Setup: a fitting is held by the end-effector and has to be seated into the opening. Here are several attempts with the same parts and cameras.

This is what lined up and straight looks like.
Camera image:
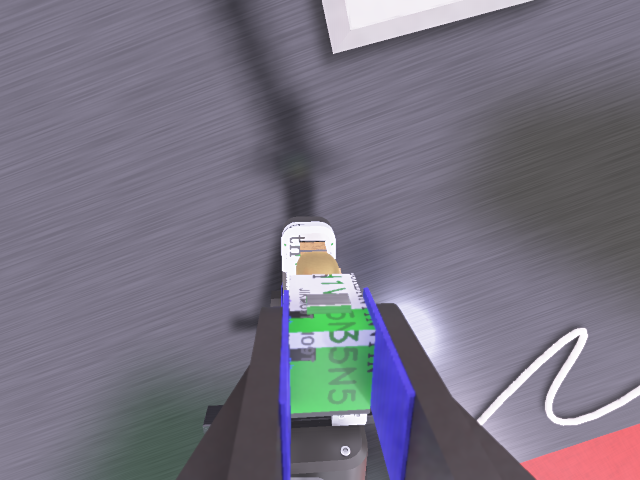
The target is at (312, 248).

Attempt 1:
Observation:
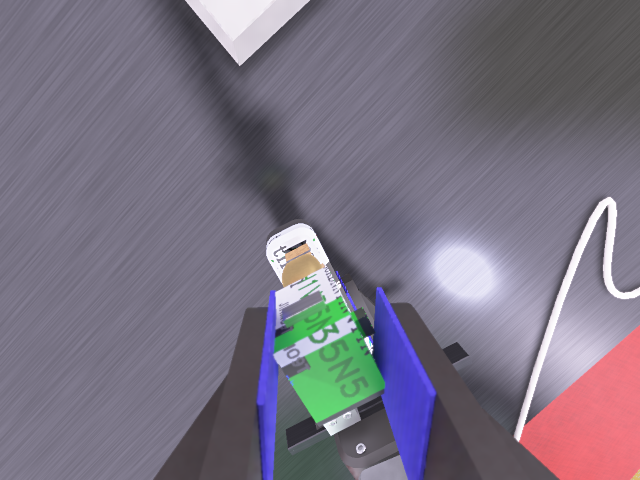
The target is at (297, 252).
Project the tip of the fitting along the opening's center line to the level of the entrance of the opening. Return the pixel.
(298, 252)

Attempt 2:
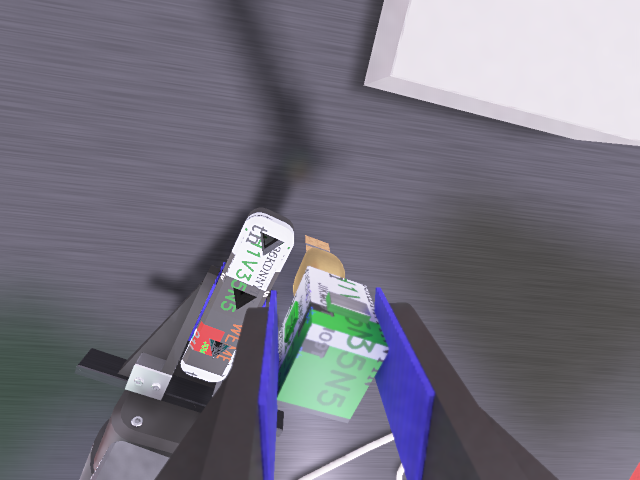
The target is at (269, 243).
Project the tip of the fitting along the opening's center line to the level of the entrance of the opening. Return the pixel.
(313, 240)

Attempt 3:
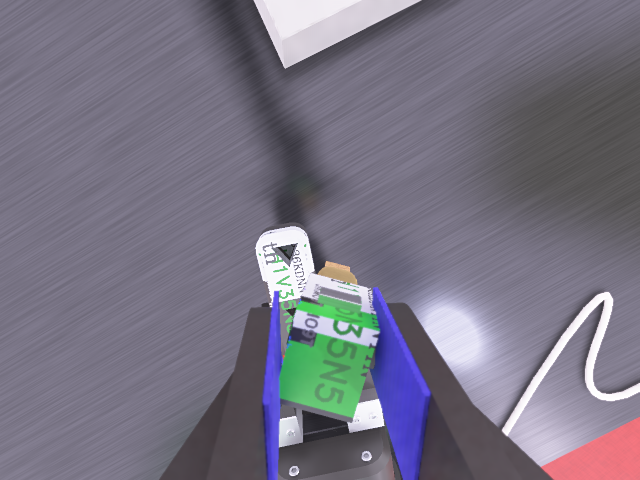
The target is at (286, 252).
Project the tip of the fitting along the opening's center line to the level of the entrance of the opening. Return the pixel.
(335, 267)

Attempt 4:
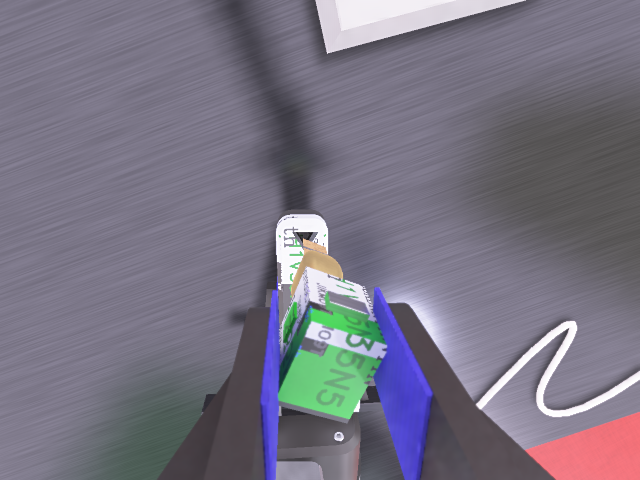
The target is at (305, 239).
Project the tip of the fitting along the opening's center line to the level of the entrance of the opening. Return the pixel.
(310, 241)
